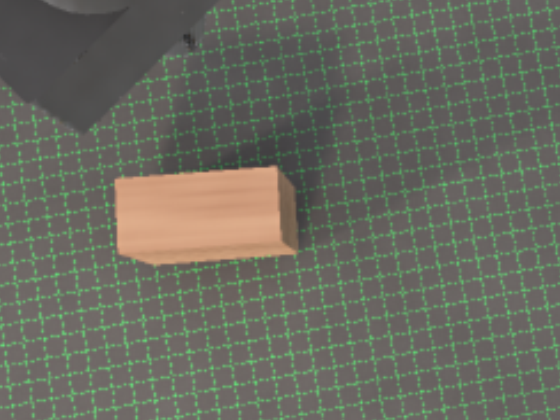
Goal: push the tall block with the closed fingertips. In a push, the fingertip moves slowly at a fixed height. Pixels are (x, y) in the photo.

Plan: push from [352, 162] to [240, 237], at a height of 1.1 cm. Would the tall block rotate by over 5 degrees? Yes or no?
Yes
